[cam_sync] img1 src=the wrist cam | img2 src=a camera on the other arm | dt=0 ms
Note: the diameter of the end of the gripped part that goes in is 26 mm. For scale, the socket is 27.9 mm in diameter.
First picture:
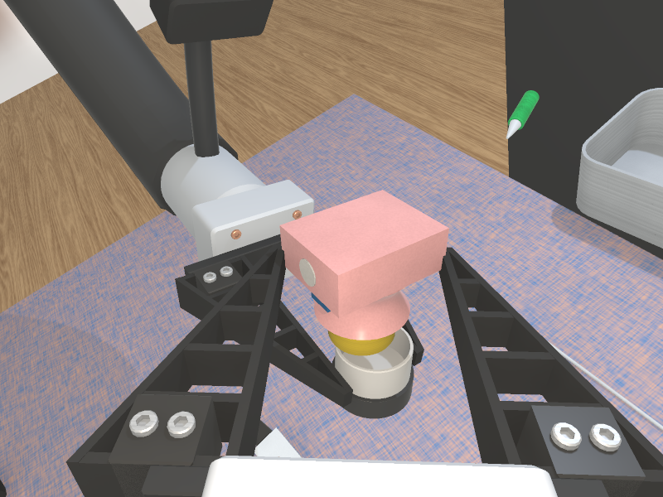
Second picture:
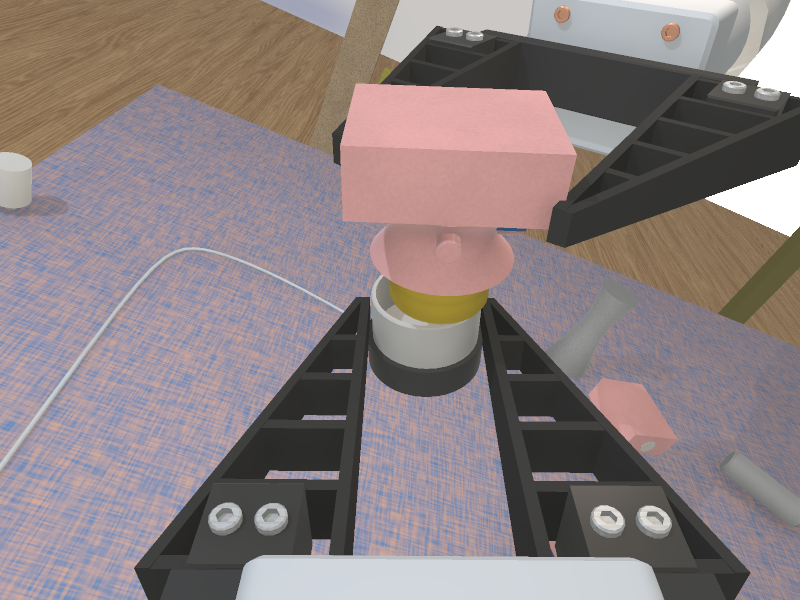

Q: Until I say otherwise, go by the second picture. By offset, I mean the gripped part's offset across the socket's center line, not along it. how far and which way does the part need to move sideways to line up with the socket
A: 3.0 mm left
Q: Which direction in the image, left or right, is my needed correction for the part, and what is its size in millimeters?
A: Left, 3.0 mm
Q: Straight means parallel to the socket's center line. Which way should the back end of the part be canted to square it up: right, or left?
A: It should be canted left.
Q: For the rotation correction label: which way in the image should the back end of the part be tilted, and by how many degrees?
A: Left, 2°
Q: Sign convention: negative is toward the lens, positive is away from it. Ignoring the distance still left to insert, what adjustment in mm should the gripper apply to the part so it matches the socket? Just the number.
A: 4.5
